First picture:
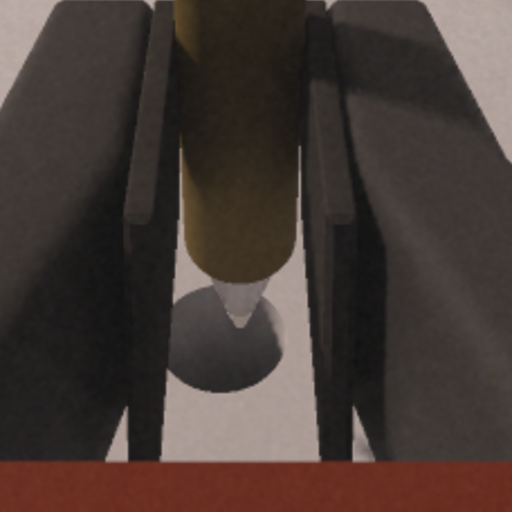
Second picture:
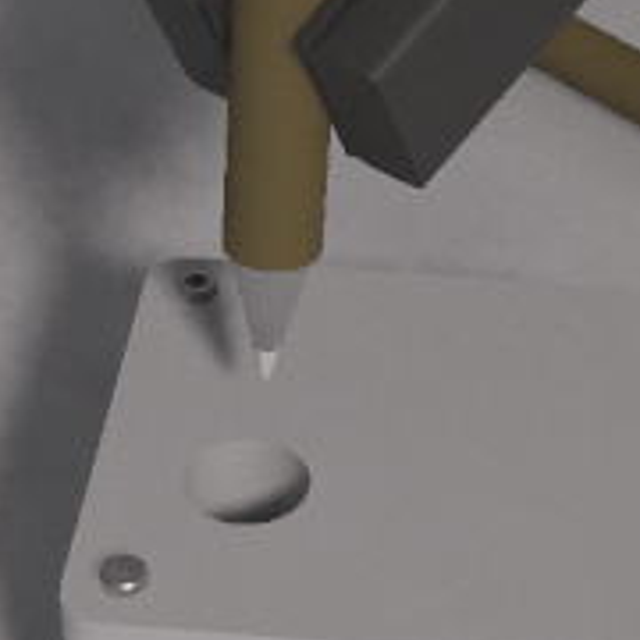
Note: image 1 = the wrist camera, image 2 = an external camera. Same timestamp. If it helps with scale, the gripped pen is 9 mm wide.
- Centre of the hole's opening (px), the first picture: (222, 337)
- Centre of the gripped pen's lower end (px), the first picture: (240, 323)
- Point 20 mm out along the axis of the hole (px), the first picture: (216, 195)
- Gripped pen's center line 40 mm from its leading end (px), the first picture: (240, 30)
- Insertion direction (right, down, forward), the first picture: [0.02, 0.76, 0.65]
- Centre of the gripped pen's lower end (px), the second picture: (265, 375)
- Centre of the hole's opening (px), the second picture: (246, 481)
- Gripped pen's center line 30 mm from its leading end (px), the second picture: (281, 87)
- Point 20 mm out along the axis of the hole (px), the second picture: (242, 312)
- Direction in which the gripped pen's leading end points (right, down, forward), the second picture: [-0.06, 0.83, 0.55]
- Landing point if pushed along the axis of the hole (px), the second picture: (266, 446)
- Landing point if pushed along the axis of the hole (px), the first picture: (241, 382)
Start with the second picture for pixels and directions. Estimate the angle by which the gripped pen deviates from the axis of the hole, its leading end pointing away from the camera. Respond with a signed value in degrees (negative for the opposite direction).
-5
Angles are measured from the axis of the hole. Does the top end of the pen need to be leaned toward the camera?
Yes
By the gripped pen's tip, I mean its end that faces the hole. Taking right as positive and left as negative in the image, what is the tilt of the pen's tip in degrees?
-3°
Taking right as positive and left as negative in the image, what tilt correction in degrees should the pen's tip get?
3°
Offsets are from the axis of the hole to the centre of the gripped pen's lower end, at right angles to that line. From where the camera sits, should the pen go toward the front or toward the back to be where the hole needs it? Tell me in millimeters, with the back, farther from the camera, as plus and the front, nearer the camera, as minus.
-4.8 mm
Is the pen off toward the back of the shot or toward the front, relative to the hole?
Toward the back
